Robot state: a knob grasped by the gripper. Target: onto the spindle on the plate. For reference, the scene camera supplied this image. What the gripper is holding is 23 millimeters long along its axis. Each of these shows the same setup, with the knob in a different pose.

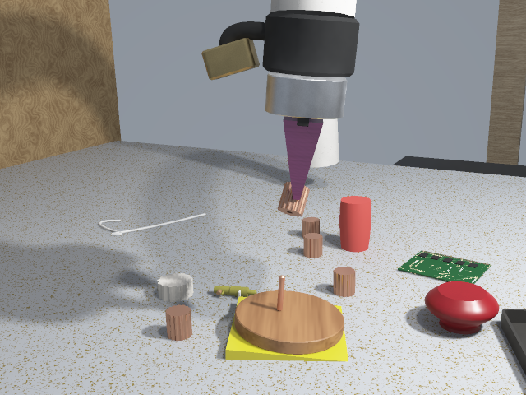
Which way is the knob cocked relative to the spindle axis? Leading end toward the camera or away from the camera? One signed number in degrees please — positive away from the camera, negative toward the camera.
-30
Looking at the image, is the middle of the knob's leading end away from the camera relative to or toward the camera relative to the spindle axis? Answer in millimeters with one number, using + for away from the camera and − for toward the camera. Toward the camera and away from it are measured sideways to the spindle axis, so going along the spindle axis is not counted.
0.2
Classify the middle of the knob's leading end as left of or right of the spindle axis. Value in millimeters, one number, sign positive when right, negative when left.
1.7
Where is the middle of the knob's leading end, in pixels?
(289, 212)
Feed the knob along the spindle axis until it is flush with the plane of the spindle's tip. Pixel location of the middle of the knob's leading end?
(284, 275)

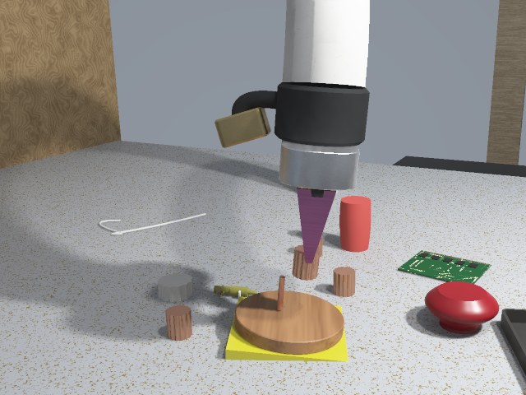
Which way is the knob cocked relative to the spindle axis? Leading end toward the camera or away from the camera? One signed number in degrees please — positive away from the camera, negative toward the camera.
3
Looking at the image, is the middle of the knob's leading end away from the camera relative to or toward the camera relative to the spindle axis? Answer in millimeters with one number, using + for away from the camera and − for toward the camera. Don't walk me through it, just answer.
-0.5
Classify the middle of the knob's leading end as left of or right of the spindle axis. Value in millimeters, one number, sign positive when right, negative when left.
18.9
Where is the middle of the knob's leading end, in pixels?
(304, 274)
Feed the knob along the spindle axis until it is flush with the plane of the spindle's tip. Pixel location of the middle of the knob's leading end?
(304, 278)

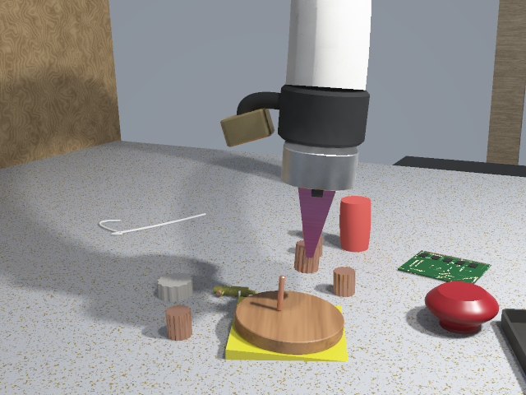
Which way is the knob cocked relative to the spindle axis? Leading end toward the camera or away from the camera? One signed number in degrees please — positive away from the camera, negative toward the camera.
0
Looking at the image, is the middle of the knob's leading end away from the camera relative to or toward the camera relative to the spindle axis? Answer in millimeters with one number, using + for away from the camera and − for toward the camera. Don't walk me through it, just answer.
20.5
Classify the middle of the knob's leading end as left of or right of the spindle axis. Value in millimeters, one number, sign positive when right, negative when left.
20.0
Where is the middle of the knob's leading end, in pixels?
(306, 268)
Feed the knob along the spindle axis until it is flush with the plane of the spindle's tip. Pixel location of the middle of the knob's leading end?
(306, 268)

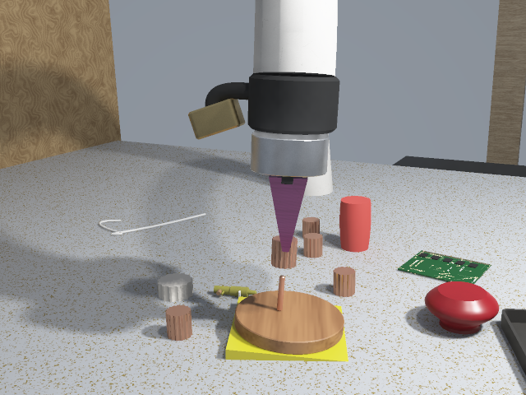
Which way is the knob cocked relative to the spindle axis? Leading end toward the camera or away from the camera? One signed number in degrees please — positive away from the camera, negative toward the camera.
-2
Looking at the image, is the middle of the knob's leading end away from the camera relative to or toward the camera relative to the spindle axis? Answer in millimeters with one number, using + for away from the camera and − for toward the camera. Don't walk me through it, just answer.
3.6
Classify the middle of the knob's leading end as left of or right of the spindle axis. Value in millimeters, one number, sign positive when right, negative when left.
0.2
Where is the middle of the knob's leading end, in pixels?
(283, 264)
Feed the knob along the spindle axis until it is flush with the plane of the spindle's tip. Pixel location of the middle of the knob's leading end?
(282, 274)

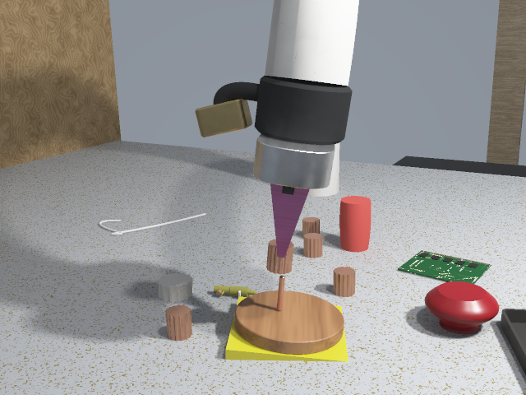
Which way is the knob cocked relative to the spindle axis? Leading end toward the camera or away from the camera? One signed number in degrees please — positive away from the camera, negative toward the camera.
2
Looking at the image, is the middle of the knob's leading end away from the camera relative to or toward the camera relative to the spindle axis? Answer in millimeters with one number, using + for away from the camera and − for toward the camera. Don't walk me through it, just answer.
0.2
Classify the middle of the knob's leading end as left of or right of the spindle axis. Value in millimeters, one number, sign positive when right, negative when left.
-3.4
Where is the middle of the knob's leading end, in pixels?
(279, 268)
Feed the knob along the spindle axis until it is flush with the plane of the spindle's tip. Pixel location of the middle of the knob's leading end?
(278, 275)

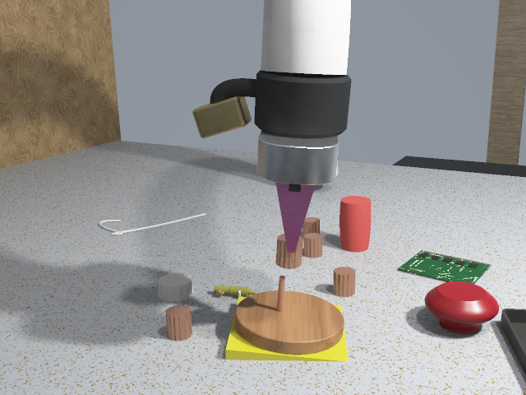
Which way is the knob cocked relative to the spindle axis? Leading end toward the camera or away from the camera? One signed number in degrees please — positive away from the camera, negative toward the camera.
3
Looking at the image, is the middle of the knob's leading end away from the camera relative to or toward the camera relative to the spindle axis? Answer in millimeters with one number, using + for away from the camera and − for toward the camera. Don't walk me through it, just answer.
-2.8
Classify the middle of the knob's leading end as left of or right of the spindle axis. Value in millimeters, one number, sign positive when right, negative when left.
4.3
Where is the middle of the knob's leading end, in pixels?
(288, 263)
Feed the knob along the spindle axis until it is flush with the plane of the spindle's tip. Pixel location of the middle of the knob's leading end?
(287, 277)

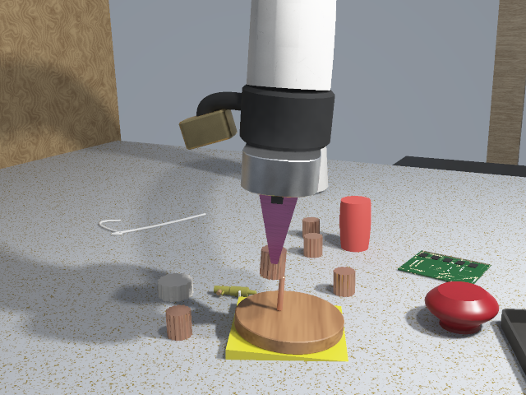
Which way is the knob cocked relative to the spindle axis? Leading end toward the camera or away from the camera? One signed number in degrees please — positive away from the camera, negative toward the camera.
2
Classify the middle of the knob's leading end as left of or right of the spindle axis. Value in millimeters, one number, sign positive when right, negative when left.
-8.9
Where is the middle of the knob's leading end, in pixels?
(272, 274)
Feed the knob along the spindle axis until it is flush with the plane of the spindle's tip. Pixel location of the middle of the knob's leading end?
(272, 275)

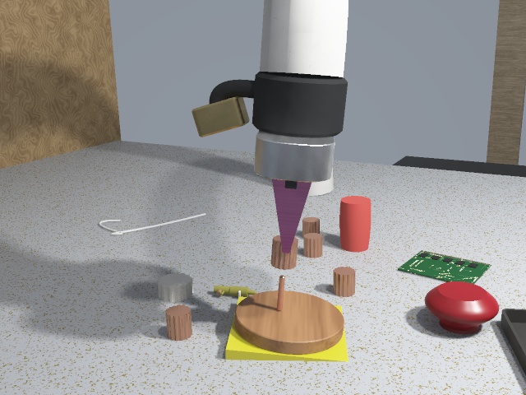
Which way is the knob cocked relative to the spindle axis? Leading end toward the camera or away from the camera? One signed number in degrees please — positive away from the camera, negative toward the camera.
0
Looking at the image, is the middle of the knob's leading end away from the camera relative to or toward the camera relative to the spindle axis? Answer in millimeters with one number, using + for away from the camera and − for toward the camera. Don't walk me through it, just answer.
0.0
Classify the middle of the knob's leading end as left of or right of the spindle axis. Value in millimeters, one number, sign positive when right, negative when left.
0.0
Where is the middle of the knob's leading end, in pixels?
(283, 264)
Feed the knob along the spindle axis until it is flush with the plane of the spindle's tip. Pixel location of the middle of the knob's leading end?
(282, 275)
